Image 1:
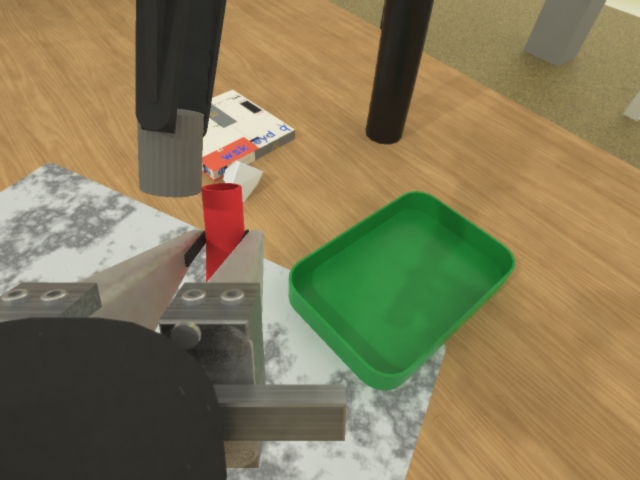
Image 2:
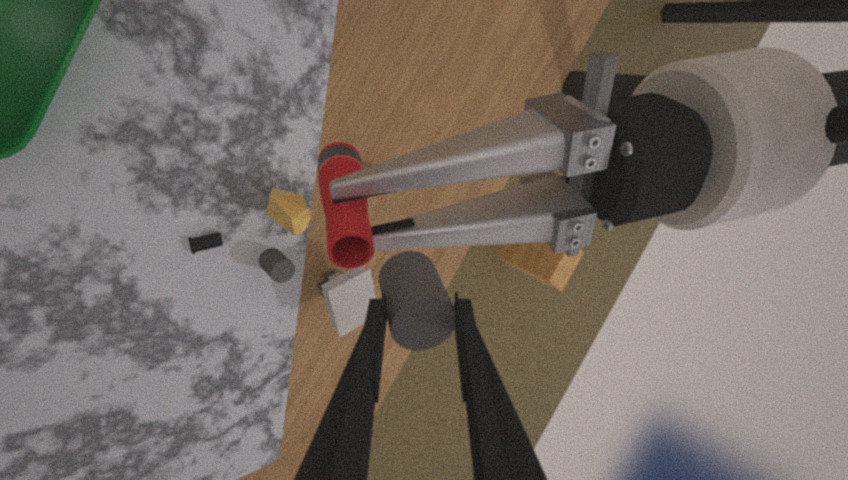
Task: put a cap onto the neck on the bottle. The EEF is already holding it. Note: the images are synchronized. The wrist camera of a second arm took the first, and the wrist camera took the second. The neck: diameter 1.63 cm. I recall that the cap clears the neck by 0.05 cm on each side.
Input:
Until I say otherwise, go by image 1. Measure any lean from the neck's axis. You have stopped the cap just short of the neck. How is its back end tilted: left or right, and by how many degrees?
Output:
Right, 7°
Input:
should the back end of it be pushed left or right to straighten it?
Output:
left
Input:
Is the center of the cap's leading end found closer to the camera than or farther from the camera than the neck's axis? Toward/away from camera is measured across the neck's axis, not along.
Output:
Closer
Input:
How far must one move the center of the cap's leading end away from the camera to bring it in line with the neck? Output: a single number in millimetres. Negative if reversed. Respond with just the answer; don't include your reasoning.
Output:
12.7
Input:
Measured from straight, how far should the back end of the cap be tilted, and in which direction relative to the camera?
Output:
4°, away from the camera
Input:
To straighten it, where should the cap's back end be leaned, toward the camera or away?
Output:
It should be leaned away from the camera.
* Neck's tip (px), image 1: (221, 186)
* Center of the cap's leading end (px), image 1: (171, 188)
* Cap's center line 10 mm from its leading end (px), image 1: (171, 161)
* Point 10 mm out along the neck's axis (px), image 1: (219, 162)
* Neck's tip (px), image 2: (351, 251)
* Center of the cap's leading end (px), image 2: (407, 275)
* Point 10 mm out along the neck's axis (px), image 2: (353, 269)
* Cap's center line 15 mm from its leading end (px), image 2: (415, 300)
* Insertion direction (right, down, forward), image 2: [-0.22, -0.59, 0.78]
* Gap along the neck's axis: 3.1 mm
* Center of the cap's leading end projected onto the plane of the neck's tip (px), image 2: (405, 270)
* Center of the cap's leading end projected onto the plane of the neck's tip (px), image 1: (172, 197)
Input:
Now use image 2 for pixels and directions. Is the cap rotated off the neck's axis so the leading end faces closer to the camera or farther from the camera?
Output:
Farther
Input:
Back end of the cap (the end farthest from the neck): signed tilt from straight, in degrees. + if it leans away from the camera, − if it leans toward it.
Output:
-8°
